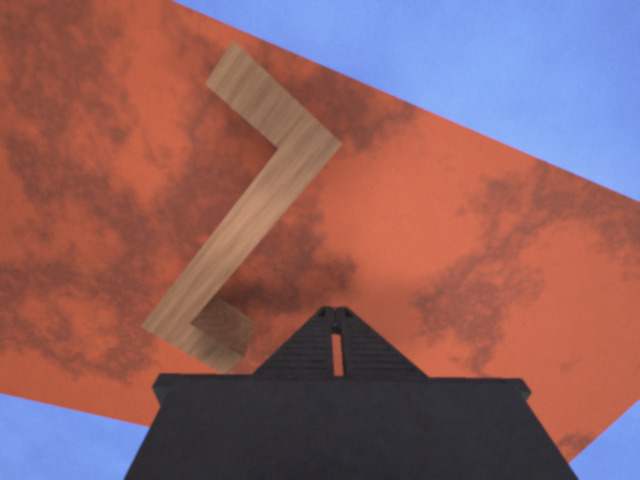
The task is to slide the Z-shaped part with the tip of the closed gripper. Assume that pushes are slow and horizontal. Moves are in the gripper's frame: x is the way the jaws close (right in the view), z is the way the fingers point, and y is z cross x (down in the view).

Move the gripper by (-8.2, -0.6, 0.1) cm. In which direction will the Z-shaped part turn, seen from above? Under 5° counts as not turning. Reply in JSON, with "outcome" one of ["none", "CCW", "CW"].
{"outcome": "CW"}

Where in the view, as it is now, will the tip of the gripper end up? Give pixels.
(175, 297)

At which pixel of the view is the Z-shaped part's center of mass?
(237, 235)

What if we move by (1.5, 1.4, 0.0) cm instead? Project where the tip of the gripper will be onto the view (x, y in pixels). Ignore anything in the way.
(359, 330)

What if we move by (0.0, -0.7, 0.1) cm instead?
(335, 299)

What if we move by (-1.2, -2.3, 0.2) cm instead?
(311, 270)

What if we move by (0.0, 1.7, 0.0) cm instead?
(333, 333)
